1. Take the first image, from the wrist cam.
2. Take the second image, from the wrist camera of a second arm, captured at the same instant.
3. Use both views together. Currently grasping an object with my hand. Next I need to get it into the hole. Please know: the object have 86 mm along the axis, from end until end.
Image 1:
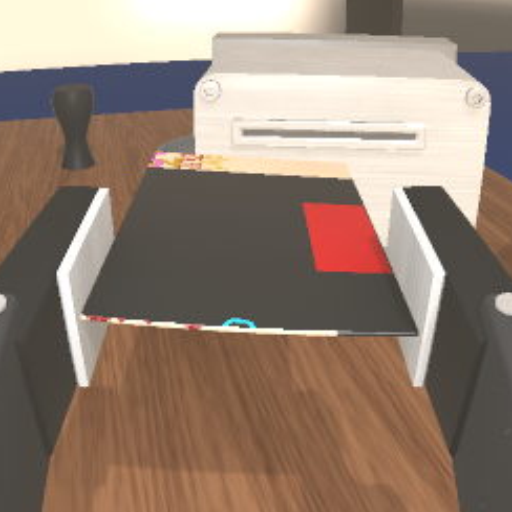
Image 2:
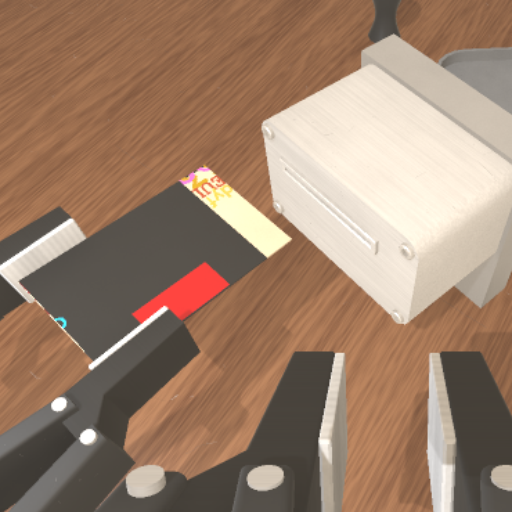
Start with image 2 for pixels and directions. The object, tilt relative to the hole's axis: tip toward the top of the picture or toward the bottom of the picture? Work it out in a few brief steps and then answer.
Tip at (247,201)
50 mm back along its center line: (146,270)
If it were straight, that would be at (141,264)
The difference has a component of 7.7 px toward the bottom of the picture
At about 2.7 px/mm, that's 7.7 / 2.7 = 2.9 mm
Its rear end leans asin(2.9 / 50) = 3° that way, so its tip points toward the top of the picture
Answer: up
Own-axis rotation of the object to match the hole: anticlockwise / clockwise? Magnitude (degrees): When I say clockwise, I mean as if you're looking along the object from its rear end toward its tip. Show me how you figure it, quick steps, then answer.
Across its tip, its midline runs from (207,167) to (289,237)
Matched to the hole, that would run from (207,169) to (289,234)
So it's rolled about 4° clockwise
Answer: anticlockwise, 4°
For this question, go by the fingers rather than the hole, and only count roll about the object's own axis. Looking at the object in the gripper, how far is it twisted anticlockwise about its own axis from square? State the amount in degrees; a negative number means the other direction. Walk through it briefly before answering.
Across its tip, its midline runs from (207,167) to (289,237)
Square in the fingers, that would run from (207,170) to (289,234)
So it's rolled about 4° clockwise
Answer: -4
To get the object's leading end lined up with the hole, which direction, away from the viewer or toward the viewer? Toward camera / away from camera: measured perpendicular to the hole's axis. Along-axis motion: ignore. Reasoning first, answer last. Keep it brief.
Image 2: tip at (247,201), hole at (325,205)
Image 1: tip at (250,158), hole at (329,135)
Let g be the gap along the axis, d the offset away from image 2's camera, and s the offset downward in image 2
s ≈ -18.2 mm
In image 2 it looks 26.5 mm out along the axis: 0.91 g + 0.41 d + 0.02 s = 26.5
In image 1 it looks -22.9 mm across the axis (right is positive): -0.73 d + 0.69 s = -22.9
Solving: g = 23.1 mm, d = 14.2 mm
Answer: toward
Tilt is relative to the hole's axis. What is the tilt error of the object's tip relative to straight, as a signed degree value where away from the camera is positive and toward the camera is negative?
+4°
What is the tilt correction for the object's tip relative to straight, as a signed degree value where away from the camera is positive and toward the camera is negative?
-4°
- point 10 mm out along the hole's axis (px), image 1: (330,145)
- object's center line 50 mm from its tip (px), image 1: (250,234)
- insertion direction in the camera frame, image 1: [0.08, -0.30, 0.95]
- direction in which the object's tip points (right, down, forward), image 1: [0.00, -0.28, 0.96]
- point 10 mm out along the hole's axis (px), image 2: (306,217)
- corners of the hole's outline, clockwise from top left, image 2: (283,167), (369,243), (369,246), (284,171)
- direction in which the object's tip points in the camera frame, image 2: [0.66, -0.60, 0.44]
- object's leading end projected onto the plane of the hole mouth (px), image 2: (290,175)
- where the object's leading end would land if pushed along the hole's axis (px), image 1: (256,135)
